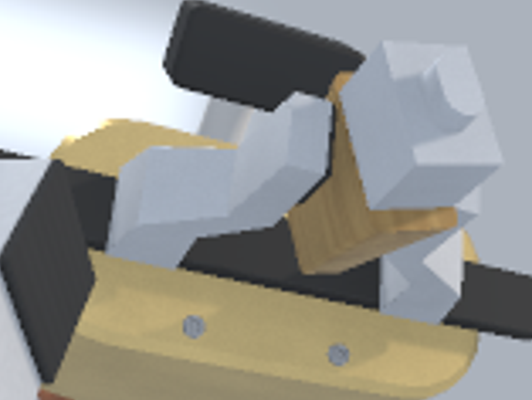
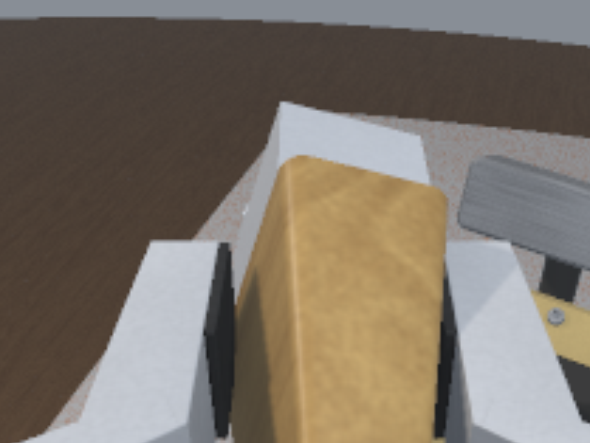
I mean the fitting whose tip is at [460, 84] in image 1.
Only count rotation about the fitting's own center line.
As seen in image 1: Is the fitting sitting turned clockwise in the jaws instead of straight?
No
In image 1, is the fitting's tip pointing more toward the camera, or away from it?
Toward
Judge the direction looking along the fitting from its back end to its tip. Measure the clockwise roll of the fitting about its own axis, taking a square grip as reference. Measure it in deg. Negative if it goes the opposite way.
+17
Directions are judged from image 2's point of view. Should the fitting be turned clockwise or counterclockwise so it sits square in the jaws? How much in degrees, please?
17° counterclockwise
